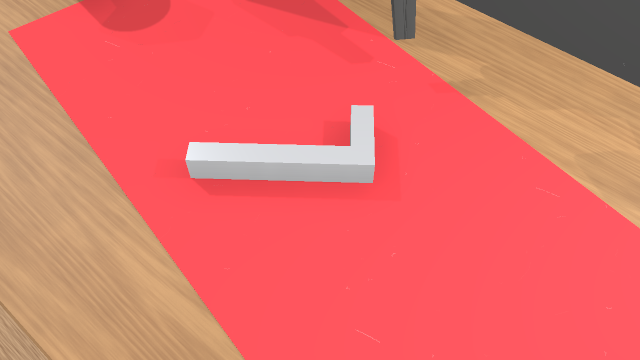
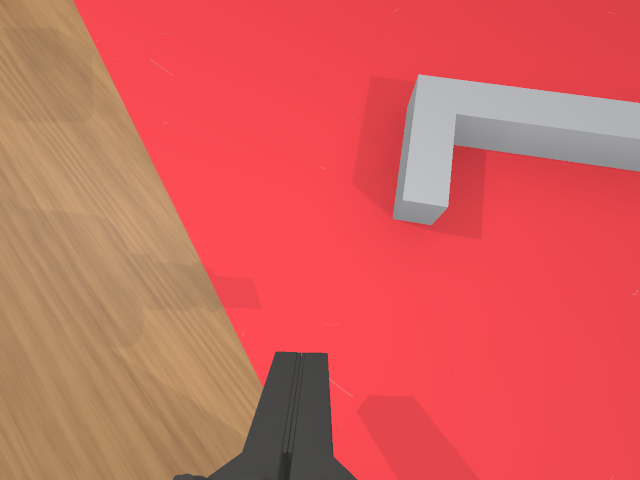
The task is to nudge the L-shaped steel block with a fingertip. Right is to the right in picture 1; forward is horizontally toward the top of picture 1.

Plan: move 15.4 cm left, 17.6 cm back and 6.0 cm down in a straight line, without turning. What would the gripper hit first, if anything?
The L-shaped steel block
